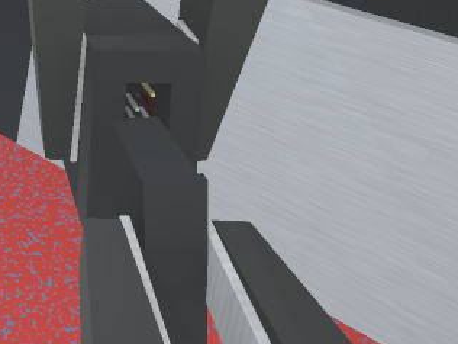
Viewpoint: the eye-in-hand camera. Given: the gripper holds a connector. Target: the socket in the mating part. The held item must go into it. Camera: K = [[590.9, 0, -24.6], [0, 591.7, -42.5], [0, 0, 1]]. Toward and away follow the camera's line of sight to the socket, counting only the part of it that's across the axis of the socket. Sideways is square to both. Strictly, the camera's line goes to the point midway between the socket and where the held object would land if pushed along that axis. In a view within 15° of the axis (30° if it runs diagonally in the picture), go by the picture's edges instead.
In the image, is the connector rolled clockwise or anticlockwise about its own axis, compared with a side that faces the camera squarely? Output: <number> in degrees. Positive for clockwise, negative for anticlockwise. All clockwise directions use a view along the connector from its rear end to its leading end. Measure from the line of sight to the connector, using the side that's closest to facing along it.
23
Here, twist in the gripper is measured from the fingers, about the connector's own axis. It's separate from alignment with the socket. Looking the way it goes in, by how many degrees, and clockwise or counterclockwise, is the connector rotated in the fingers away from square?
It's rotated 4° counterclockwise away from square.
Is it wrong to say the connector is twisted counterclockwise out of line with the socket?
No
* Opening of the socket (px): (144, 148)
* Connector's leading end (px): (134, 186)
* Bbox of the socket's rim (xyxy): [118, 82, 171, 212]
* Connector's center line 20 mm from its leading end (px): (169, 258)
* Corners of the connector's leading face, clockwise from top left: (109, 117), (156, 115), (157, 251), (112, 254)
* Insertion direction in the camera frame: [0.00, -0.16, 0.99]
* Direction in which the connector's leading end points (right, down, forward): [0.00, -0.16, 0.99]
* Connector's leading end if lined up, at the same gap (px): (159, 173)
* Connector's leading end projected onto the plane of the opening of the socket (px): (121, 160)
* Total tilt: 0°
